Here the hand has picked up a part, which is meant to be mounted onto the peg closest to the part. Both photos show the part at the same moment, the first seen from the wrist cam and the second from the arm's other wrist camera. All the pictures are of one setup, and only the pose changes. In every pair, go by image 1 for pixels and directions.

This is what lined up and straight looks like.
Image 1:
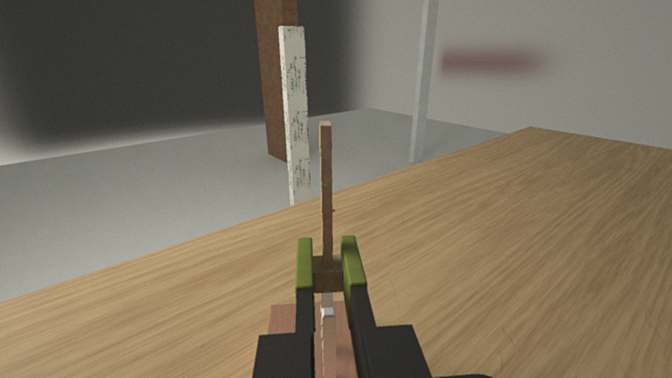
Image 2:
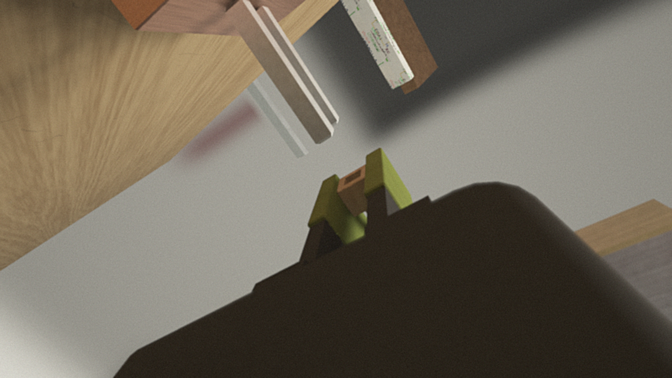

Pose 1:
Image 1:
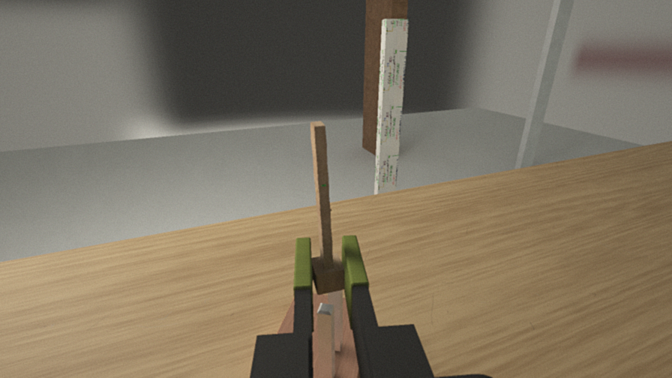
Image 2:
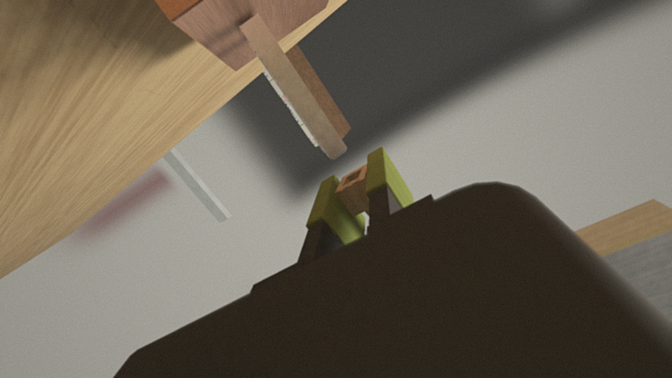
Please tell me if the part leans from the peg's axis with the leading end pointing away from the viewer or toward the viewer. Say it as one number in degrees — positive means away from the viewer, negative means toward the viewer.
0

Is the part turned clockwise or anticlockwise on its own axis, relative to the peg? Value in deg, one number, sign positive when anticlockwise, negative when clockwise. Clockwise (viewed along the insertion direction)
27

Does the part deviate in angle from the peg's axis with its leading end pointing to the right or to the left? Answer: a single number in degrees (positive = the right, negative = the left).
2

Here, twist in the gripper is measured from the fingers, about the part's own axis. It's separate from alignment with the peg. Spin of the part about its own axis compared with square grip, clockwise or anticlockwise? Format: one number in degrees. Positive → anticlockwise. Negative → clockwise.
9

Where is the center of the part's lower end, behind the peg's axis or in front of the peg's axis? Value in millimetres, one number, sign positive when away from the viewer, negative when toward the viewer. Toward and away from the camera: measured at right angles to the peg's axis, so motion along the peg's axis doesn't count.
4.3
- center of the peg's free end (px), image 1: [325, 307]
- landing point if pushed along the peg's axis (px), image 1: [328, 300]

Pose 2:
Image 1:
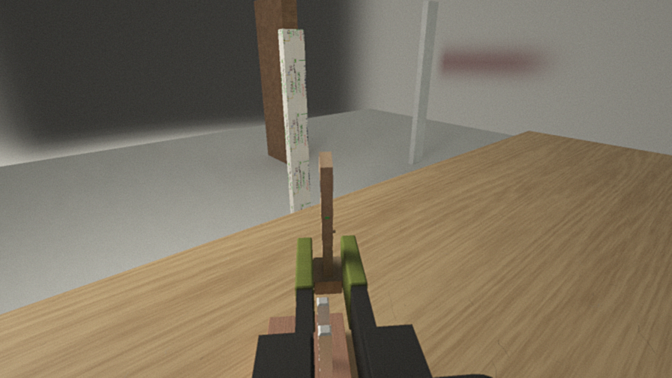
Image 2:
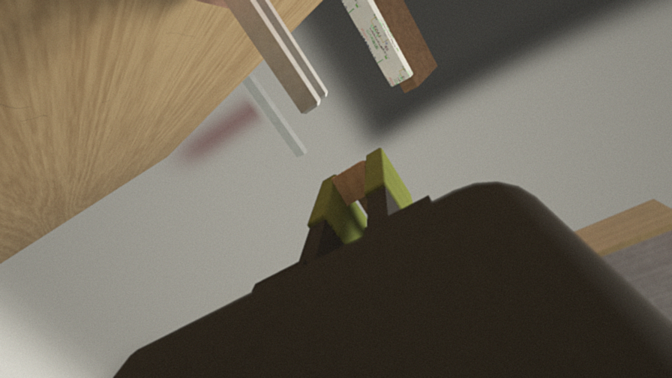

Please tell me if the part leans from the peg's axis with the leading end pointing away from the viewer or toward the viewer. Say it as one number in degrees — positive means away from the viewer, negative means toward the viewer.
20

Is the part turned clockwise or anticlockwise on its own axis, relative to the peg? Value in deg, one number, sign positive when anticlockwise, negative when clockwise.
-1

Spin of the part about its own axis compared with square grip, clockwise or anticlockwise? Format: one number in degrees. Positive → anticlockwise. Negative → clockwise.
-1

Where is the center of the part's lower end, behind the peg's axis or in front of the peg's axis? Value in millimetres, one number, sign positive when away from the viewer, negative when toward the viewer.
4.4
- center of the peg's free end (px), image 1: [324, 328]
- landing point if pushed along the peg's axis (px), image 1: [328, 322]

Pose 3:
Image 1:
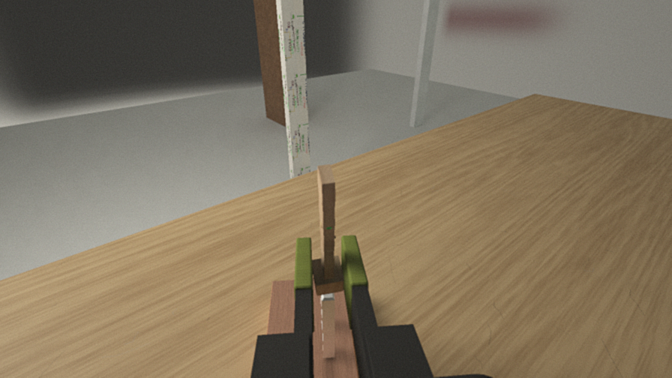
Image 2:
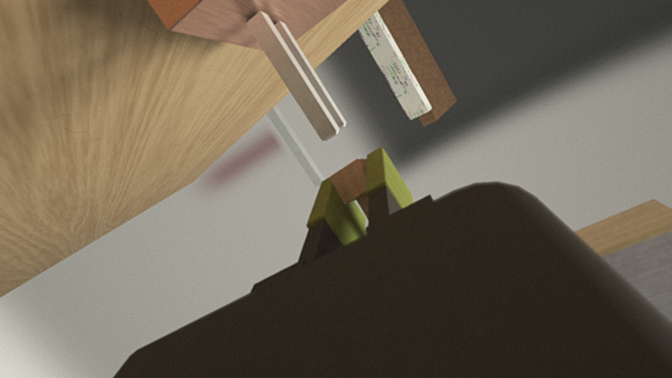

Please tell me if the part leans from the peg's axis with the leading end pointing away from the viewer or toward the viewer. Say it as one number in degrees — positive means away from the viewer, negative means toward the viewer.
19

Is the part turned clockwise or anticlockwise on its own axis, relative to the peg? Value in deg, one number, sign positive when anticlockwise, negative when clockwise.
7

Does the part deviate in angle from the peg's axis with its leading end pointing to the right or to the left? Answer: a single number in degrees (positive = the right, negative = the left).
0

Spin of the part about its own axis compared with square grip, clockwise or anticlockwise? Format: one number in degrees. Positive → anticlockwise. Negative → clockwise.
7

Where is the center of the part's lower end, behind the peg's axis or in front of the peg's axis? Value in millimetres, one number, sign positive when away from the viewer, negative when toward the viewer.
-3.6
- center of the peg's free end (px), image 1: [327, 294]
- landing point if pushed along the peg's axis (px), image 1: [328, 299]

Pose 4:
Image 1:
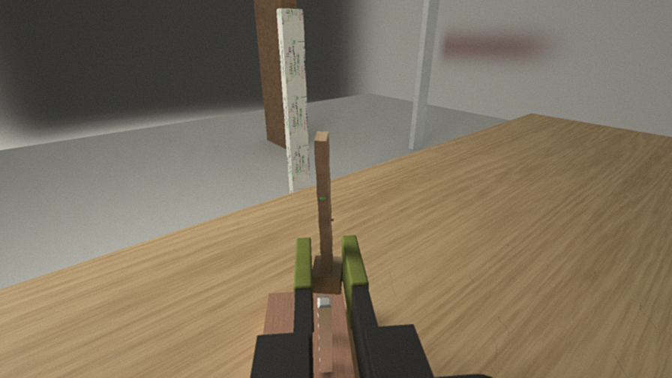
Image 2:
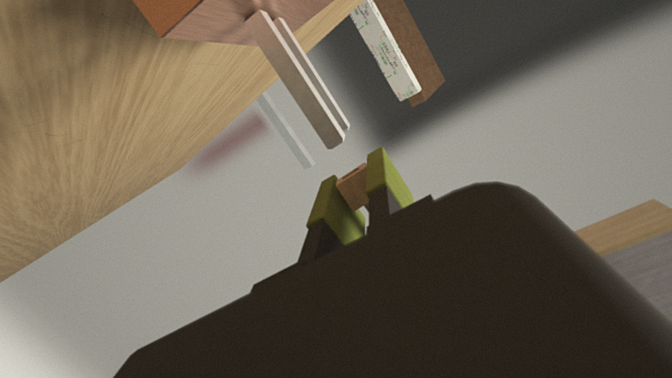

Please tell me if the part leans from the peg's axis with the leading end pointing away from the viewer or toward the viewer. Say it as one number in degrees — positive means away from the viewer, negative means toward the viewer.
7

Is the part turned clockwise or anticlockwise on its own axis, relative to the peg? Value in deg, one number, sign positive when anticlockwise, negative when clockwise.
-10

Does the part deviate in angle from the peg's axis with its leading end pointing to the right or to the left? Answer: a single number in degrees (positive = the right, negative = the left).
1

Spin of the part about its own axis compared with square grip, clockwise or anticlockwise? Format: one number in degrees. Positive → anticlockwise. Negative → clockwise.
-10

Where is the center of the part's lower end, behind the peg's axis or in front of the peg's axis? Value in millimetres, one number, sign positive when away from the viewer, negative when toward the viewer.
-0.1
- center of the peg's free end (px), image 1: [324, 301]
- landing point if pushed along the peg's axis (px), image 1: [328, 301]
